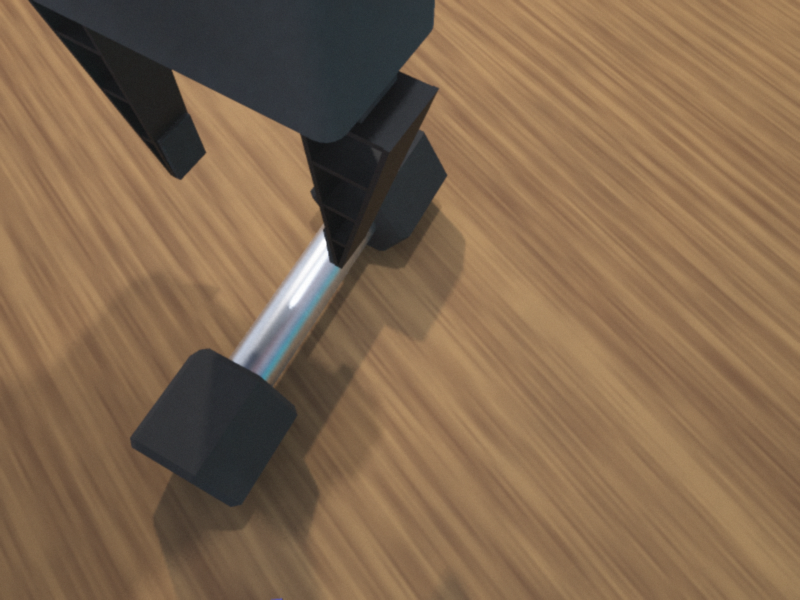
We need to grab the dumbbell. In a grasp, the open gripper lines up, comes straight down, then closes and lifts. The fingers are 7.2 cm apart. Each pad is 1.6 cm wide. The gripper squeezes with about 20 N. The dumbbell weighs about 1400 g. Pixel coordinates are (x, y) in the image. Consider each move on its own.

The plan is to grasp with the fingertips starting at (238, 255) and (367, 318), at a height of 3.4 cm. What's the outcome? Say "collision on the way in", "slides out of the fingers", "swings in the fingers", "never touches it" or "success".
slides out of the fingers

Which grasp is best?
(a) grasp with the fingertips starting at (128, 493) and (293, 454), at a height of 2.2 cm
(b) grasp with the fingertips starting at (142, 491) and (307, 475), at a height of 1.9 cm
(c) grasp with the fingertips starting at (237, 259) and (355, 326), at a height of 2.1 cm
(c)

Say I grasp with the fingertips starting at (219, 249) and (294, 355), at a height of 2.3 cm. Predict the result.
A finger hits the dumbbell on the way in.

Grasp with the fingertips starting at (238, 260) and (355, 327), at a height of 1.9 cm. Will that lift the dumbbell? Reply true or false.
true

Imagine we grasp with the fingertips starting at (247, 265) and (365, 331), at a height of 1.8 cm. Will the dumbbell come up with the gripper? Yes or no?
Yes
